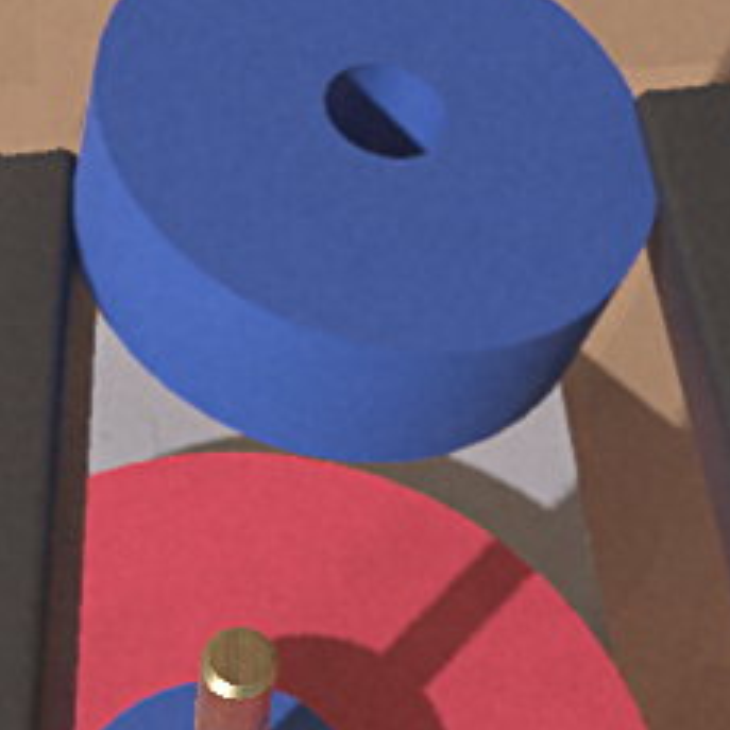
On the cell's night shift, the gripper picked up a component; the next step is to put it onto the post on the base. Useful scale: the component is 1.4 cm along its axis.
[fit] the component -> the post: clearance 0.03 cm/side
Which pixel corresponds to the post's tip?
[240, 658]

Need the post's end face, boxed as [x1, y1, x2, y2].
[210, 631, 269, 685]

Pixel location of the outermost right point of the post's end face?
[269, 662]

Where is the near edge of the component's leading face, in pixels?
[306, 457]

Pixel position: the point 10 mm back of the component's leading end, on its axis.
[370, 149]

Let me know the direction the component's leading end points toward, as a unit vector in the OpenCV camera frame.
[-0.26, 0.61, 0.74]

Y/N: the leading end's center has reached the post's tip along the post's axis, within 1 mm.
no

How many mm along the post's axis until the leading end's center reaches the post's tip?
67.8 mm

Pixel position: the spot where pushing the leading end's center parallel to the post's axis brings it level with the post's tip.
[272, 645]

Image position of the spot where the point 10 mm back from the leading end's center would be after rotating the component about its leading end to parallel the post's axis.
[354, 141]

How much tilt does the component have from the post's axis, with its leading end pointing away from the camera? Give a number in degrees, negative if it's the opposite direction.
3

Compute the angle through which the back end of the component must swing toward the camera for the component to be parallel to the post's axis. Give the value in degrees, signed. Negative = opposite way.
-3

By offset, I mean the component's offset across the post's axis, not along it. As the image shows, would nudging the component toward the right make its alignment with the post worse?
Yes

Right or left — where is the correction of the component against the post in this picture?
Left

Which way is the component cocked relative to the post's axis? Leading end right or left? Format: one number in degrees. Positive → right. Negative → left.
-8

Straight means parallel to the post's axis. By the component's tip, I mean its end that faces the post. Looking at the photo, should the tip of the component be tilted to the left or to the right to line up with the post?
To the right.

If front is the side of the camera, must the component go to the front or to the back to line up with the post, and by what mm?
To the front, 2.0 mm.

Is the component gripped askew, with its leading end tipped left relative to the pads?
yes
